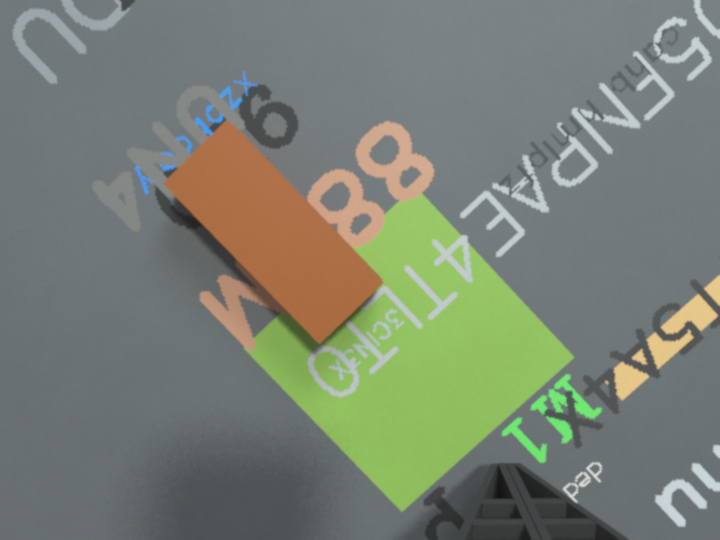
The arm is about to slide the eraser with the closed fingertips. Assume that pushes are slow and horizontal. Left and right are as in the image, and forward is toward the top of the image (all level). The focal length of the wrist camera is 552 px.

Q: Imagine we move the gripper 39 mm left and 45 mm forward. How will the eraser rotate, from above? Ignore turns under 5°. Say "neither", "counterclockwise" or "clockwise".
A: neither
